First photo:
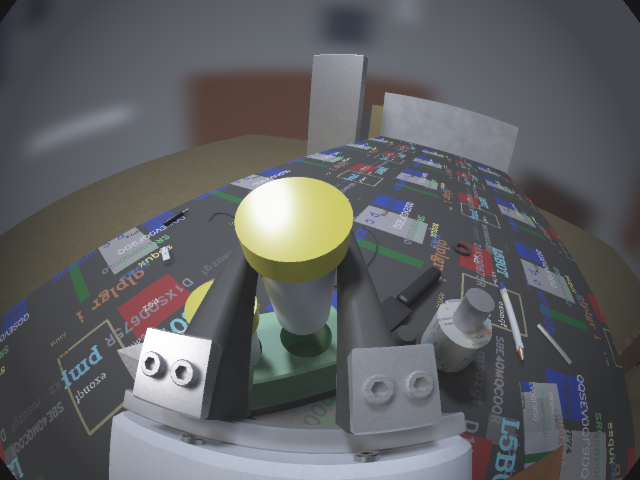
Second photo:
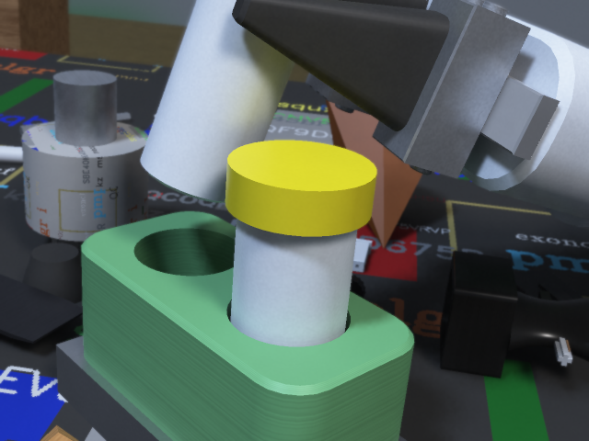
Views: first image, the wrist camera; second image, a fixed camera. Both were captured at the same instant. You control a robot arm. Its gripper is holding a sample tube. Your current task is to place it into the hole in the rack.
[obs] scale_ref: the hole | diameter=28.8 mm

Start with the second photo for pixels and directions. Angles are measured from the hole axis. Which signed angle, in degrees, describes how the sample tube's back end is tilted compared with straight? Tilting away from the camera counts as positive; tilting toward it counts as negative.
+2.2°
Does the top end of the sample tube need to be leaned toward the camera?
Yes
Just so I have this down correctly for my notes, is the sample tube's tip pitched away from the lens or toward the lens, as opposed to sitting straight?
Toward
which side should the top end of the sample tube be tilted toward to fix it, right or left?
left
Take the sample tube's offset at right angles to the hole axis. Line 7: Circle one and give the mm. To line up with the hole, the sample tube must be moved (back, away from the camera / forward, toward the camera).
Back, away from the camera, 3 mm
